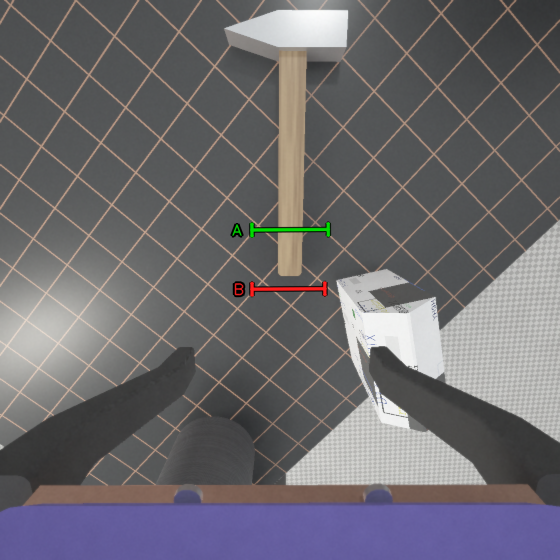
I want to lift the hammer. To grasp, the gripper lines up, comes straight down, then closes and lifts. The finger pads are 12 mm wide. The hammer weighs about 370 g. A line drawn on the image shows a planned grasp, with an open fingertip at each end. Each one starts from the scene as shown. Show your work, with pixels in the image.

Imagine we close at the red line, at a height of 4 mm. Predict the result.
Open fingertips: [252, 289] and [324, 288]
Way in: a finger hits the carton at [362, 315].
Answer: A finger hits the carton on the way in.

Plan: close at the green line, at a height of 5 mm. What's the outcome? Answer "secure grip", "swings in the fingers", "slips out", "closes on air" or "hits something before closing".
Open fingertips: [251, 229] and [328, 229]
Way in: clear.
The fingers overlap it by 13 mm from their tips.
Width at the pads: 21 mm
Once gripped, the pads press on it head-on.
Weight: about 370 g
Center of mass: [296, 54], 141 mm horizontally from the middle of where it's gripped
That's more twist than the pads can resist.
Answer: swings in the fingers
